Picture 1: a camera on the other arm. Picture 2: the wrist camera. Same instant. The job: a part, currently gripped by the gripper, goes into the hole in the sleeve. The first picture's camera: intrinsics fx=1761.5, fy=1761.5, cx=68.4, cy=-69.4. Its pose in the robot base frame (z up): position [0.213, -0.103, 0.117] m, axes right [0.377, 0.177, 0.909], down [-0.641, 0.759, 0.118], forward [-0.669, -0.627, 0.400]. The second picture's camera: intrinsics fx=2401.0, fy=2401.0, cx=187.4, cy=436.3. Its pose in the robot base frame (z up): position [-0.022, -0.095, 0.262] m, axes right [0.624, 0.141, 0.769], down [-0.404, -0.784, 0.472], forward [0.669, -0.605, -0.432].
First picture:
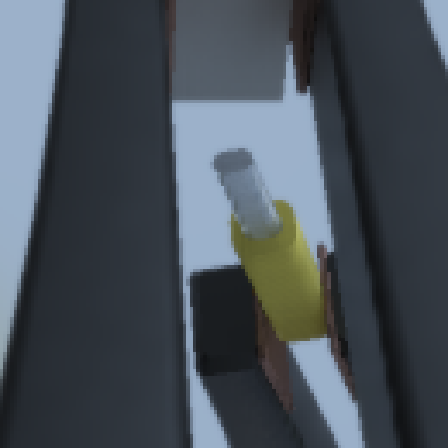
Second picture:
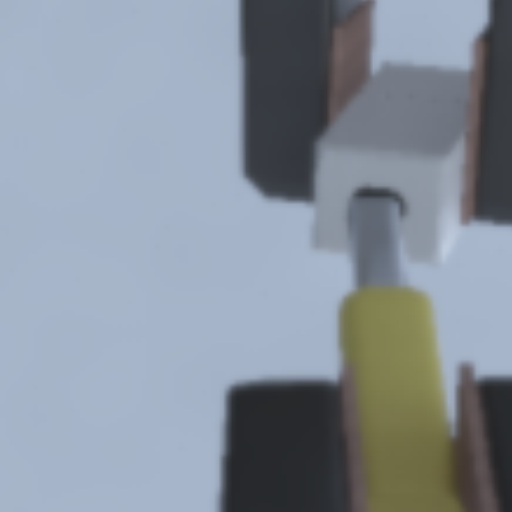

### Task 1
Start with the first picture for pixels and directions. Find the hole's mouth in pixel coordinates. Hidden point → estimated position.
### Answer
[221, 70]
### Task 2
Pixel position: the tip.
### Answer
[232, 161]
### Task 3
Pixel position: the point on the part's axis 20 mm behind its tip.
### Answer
[276, 258]
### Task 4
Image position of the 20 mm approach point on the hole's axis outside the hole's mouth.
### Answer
[210, 226]
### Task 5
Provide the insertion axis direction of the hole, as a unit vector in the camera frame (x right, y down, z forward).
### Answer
[-0.01, -0.77, -0.64]
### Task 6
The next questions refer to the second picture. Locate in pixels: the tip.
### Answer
[372, 209]
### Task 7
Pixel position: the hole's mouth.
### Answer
[378, 206]
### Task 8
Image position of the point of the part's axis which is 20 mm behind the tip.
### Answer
[392, 383]
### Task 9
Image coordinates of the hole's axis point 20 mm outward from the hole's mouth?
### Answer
[314, 299]
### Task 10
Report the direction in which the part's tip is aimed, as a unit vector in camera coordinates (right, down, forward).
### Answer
[0.00, -0.62, 0.79]
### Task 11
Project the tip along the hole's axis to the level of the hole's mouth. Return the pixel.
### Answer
[397, 174]
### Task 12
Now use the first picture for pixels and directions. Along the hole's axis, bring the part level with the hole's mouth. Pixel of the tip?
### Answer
[237, 91]
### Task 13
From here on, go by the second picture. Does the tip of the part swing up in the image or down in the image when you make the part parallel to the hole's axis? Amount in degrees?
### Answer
14° down
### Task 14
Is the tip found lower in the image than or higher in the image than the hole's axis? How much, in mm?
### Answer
2.6 mm higher
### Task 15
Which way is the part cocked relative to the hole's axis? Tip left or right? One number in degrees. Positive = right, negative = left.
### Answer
-16
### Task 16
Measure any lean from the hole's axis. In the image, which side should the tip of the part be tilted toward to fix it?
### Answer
Right
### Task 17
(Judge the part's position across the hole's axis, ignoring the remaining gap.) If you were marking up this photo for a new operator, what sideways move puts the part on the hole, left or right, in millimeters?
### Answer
Left, 1.3 mm
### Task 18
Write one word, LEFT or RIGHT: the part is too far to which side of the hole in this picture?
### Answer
RIGHT
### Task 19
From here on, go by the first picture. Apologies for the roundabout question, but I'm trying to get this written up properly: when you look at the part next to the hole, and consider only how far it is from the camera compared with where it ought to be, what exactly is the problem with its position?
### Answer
It's too close to the camera
